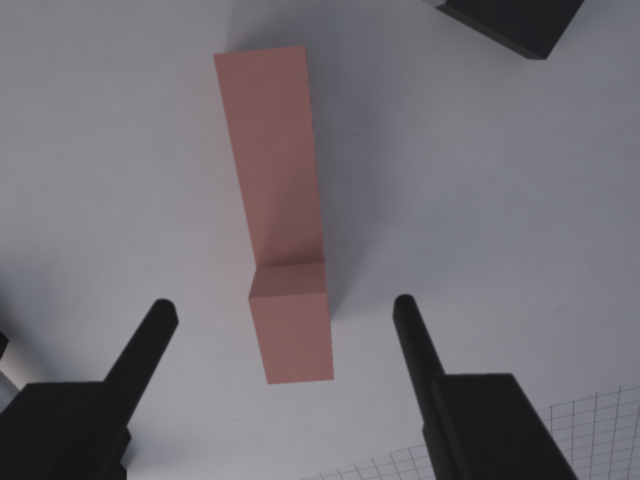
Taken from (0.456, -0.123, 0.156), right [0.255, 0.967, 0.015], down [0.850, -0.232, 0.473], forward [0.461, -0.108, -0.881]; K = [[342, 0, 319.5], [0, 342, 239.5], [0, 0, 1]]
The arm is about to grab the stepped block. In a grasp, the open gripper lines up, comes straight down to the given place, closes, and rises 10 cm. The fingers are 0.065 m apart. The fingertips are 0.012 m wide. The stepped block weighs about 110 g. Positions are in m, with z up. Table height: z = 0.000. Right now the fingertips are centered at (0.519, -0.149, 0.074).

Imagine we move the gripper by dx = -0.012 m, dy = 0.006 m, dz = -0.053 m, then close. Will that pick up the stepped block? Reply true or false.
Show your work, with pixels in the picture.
Open fingertips: (222, 204) and (375, 202)
Their height above the table: 0.021 m
Way in: clear.
Between the pads: nothing. They close 0.003 m short of it.
Answer: false
